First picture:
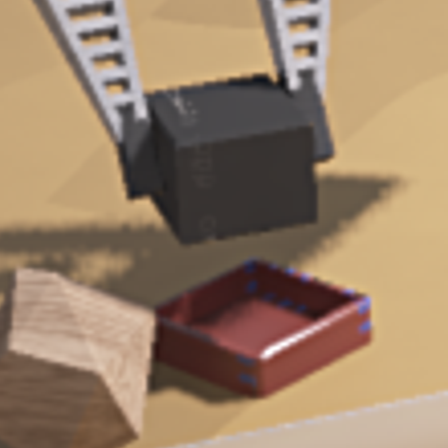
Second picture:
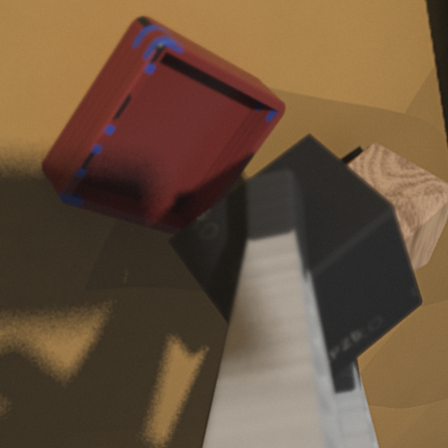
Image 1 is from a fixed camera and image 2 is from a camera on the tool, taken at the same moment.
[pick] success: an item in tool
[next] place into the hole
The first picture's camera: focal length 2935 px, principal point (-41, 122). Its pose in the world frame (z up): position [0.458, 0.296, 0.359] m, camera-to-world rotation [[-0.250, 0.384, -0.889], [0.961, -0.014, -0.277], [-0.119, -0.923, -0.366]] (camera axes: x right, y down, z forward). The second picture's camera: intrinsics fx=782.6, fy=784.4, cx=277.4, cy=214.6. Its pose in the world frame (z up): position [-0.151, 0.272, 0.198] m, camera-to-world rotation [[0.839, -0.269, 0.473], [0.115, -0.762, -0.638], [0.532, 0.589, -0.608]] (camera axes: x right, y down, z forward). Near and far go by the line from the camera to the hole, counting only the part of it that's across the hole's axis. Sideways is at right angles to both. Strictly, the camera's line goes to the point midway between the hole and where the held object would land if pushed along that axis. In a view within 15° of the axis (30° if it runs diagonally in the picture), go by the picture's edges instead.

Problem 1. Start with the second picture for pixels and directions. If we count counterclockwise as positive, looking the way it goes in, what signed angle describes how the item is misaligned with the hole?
-27°
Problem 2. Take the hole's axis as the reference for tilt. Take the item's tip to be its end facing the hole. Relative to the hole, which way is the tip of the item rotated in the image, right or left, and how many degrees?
Left, 2 degrees
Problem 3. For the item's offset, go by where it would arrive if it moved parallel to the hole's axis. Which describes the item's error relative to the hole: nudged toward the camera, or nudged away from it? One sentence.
It's nudged away from the camera.
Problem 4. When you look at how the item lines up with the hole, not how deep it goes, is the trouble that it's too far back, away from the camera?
Yes
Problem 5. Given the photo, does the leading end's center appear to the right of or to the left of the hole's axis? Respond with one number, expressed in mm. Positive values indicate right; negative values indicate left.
2.0
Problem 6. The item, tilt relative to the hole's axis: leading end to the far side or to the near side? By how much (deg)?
1° to the far side
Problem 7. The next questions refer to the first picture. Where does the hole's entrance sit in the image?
(255, 305)
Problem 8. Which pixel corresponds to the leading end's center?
(228, 208)
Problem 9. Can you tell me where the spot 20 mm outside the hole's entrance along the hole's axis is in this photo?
(247, 218)
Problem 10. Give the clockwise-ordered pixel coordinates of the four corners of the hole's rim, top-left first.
(150, 312), (254, 260), (361, 298), (255, 352)
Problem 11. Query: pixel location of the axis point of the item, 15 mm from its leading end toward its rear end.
(225, 142)
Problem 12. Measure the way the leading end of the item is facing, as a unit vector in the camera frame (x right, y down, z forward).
[0.09, 0.92, 0.39]
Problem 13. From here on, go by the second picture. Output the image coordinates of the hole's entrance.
(180, 151)
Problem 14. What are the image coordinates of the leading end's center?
(264, 233)
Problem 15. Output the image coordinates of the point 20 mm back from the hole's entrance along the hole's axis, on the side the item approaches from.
(232, 213)
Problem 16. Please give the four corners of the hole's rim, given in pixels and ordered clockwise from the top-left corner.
(166, 51), (279, 111), (192, 232), (70, 195)
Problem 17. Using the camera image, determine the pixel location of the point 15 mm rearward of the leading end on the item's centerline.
(313, 285)
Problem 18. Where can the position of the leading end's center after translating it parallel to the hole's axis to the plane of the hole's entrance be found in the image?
(199, 158)
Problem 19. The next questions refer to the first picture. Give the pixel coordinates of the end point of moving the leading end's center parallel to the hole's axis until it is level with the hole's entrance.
(238, 314)
